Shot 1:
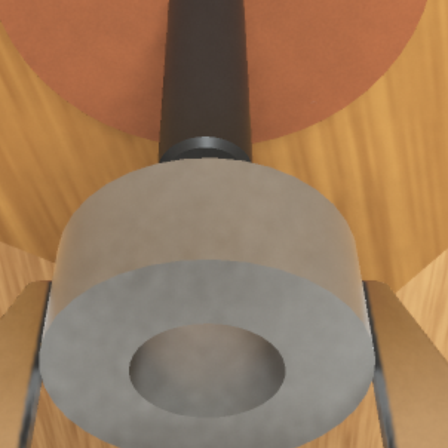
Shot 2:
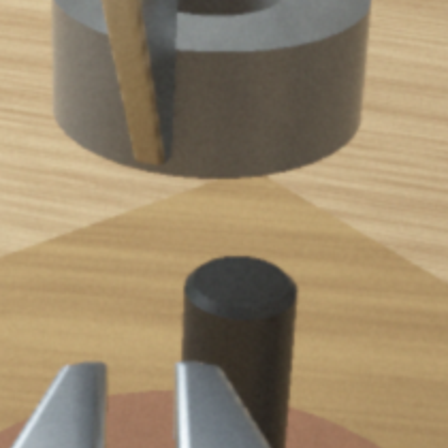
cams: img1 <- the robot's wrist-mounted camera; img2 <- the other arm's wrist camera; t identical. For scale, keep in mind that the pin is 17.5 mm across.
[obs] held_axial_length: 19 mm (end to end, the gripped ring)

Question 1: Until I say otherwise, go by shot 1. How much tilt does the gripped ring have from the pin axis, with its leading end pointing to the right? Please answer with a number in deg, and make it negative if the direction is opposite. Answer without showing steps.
-0.1

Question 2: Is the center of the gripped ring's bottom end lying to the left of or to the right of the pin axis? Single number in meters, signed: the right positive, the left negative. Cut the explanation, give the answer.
0.000

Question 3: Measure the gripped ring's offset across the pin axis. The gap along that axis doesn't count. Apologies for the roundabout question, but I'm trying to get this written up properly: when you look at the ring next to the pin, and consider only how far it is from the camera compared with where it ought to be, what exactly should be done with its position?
Move it farther from the camera

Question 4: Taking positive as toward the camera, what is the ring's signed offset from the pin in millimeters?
+7 mm
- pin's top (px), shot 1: (205, 178)
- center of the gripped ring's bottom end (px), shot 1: (207, 269)
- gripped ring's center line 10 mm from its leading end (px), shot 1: (207, 321)
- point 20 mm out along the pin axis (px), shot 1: (204, 261)
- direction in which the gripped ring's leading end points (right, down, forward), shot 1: [0.00, -0.64, 0.77]
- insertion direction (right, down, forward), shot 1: [0.00, -0.65, 0.76]
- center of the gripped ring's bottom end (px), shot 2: (206, 107)
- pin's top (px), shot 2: (241, 280)
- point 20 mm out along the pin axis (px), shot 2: (248, 165)
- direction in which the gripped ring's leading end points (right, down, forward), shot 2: [-0.02, 0.90, 0.44]
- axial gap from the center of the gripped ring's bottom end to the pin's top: 0.028 m
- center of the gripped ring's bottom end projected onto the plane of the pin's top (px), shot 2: (198, 269)
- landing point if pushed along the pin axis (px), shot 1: (207, 149)

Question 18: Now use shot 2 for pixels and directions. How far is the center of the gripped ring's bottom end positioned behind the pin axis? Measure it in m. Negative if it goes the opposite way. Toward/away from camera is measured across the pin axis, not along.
0.002

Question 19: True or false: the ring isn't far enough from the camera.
False
